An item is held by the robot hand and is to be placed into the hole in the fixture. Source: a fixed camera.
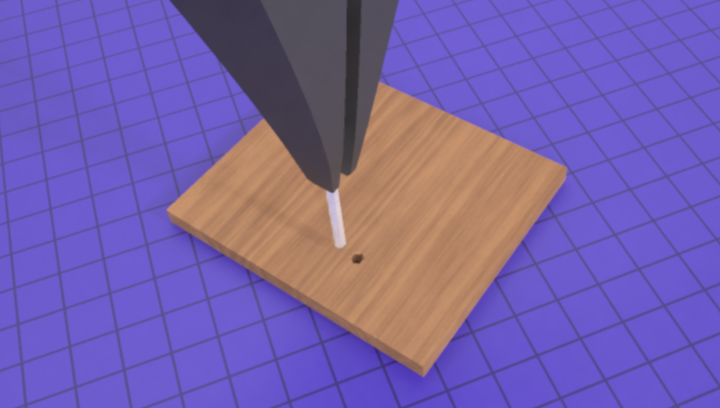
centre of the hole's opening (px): (357, 257)
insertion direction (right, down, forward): [0.05, 0.64, 0.77]
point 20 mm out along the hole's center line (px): (349, 209)
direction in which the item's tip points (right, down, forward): [0.06, 0.76, 0.64]
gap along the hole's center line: 2.2 mm
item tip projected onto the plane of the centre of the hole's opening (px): (341, 249)

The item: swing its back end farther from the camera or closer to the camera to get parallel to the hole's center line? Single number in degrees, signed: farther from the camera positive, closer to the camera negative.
-10

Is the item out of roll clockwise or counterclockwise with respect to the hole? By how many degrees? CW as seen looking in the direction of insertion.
0°

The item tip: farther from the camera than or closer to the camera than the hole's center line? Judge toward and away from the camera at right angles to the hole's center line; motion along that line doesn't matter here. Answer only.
farther
